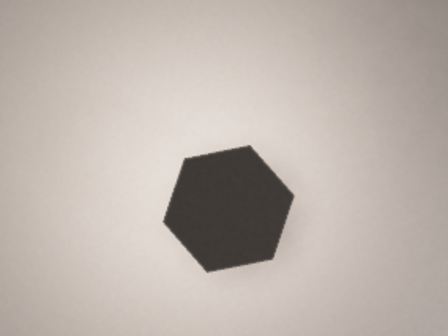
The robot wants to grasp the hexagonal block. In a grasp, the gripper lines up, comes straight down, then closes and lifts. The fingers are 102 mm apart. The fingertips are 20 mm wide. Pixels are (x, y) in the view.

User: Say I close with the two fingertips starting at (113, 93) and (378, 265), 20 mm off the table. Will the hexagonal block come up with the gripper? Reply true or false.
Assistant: true
